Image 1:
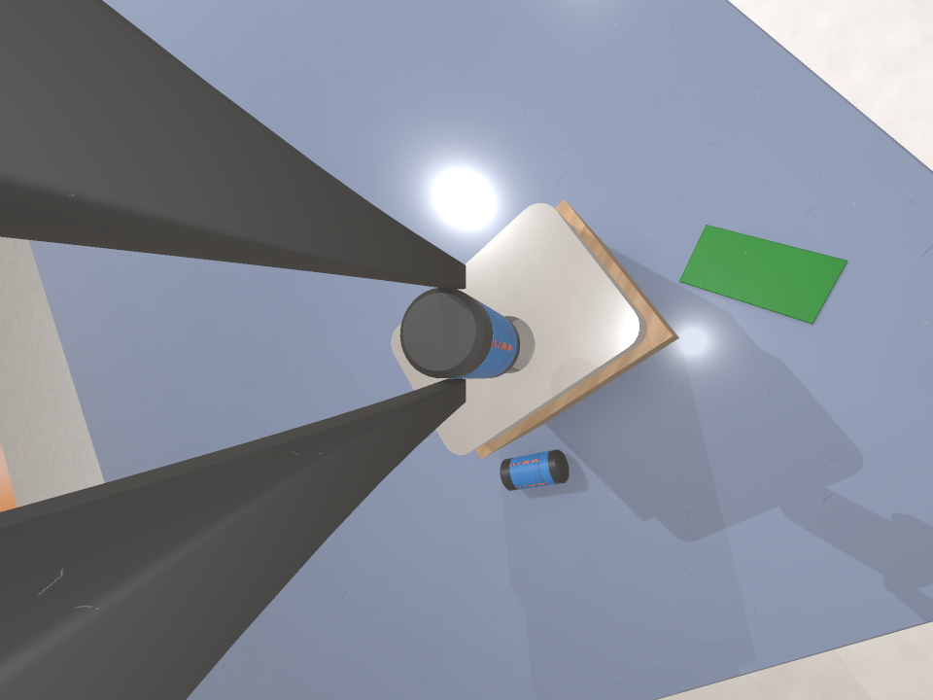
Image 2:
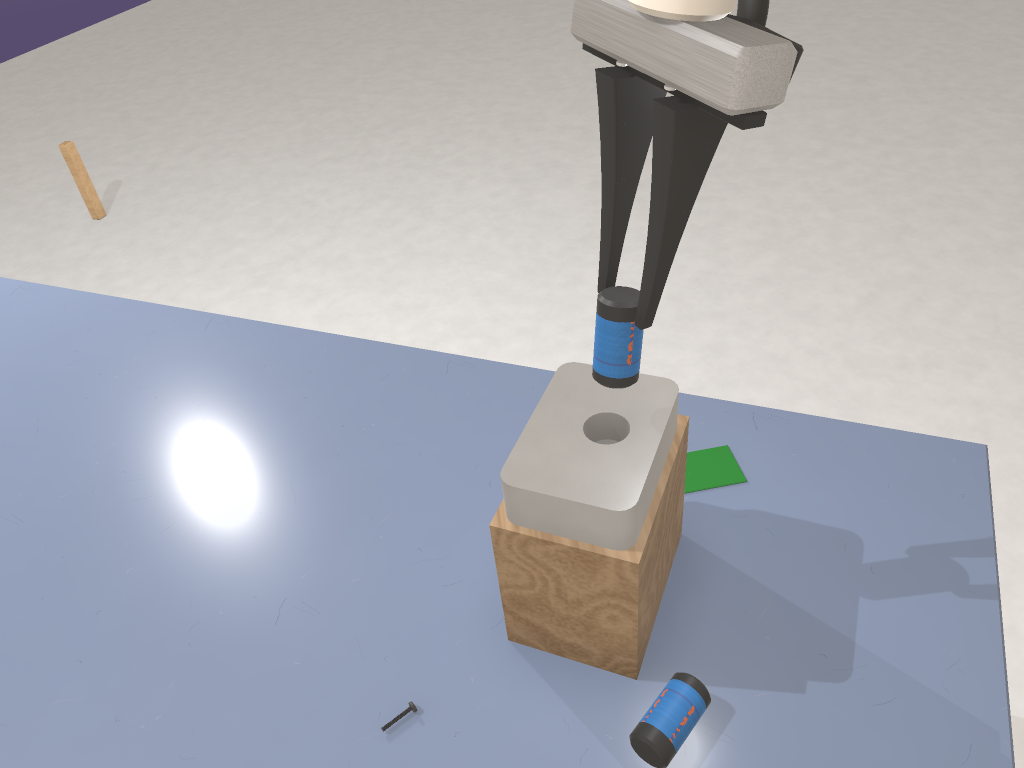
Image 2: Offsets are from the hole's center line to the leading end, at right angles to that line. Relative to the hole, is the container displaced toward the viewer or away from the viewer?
Away from the viewer
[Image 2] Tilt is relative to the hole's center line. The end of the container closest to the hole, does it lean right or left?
It leans left.
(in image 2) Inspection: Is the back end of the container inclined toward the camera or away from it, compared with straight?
The back end is inclined 9.9° away from the camera.
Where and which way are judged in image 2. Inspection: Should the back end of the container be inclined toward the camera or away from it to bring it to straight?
The back end should be inclined 9.9° toward the camera.
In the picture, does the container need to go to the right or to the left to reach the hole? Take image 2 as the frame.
It needs to go to the left.
